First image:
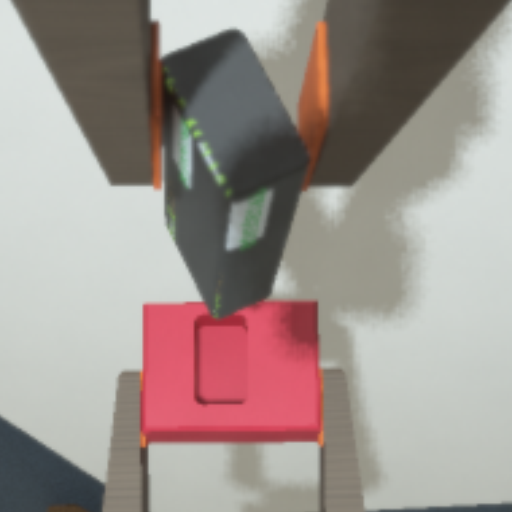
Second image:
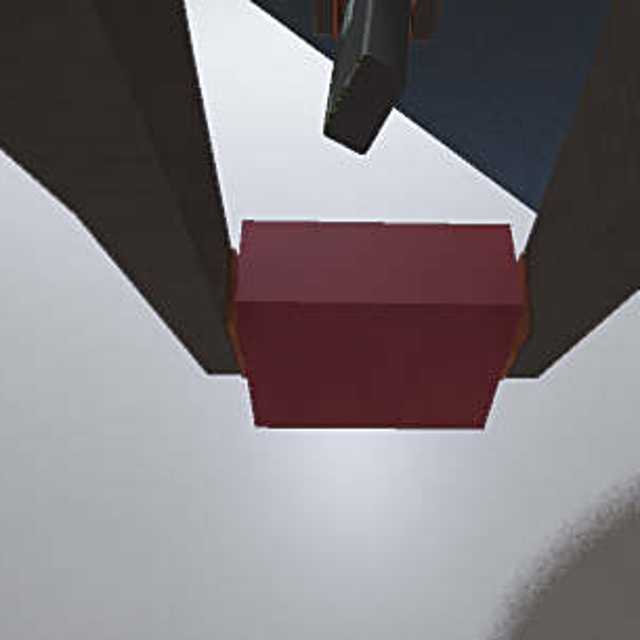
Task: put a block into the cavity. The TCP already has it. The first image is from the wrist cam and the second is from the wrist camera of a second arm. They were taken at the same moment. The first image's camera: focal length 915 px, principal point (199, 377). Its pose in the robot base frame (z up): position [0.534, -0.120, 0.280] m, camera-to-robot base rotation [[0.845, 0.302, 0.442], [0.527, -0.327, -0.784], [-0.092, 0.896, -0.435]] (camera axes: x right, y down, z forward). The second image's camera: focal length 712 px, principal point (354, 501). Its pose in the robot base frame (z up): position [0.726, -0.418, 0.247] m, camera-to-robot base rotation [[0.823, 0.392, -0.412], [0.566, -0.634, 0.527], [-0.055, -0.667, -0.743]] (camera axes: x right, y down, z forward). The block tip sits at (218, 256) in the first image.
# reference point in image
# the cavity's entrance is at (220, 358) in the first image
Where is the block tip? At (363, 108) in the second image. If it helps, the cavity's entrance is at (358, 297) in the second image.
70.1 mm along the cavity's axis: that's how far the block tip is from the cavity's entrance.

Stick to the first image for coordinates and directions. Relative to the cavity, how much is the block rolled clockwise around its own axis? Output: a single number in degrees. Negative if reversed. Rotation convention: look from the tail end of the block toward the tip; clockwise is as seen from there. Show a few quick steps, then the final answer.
Across its tip, its midline runs from (189, 269) to (246, 244)
Matched to the cavity, that would run from (186, 256) to (249, 257)
So it's rolled about 25° counterclockwise
Answer: -25
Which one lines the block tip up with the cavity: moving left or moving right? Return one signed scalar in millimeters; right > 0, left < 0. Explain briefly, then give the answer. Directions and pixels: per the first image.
Tip at (218, 256), cavity at (220, 358)
Gap along the axis ≈ 70.1 mm
Pushed straight in, it lands at (228, 348)
Its miss has a component of 8.9 px right
Scale that way ≈ 3.63 px/mm
Offset = 8.9 / 3.63 = 2.5 mm
Answer: -2.5
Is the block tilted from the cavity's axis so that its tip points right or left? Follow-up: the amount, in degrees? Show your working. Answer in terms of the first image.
Tip at (218, 256)
50 mm back along its center line: (231, 133)
If it were straight, that would be at (204, 135)
The difference has a component of 27.0 px right
At about 6.74 px/mm, that's 27.0 / 6.74 = 4.0 mm
Its tail end leans asin(4.0 / 50) = 5° that way, so its tip points left
Answer: 5° left
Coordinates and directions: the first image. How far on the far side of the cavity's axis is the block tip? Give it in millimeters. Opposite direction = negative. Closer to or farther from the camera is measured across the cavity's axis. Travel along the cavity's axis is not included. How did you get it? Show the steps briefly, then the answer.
The first image: tip at (218, 256), cavity at (220, 358)
The second image: tip at (363, 108), cavity at (358, 297)
Let g be the gap along the axis, d the offset away from the first image's camera, and s the offset to the right in the first image
s ≈ 2.5 mm
In the first image it looks 20.4 mm out along the axis: 0.26 g + 0.97 d - 0.02 s = 20.4
In the second image it looks 47.2 mm out along the axis: 0.7 g - 0.7 d - 0.11 s = 47.2
Solving: g = 70.1 mm, d = 2.3 mm
Answer: +2.3
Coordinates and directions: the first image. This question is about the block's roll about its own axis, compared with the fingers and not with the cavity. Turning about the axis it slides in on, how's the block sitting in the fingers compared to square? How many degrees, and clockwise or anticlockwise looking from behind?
25 degrees anticlockwise
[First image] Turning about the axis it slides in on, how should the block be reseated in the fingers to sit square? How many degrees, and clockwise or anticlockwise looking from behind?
25 degrees clockwise
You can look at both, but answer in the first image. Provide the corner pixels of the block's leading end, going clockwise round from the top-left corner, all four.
(165, 219), (221, 195), (272, 294), (215, 320)
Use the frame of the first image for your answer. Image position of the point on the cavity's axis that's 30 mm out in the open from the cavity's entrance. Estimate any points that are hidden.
(216, 327)
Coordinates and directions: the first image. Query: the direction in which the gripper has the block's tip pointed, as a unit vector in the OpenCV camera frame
[-0.02, 0.24, 0.97]
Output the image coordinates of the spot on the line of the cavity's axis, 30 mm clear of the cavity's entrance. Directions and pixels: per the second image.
(357, 201)
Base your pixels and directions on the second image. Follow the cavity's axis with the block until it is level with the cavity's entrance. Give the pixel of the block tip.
(368, 308)
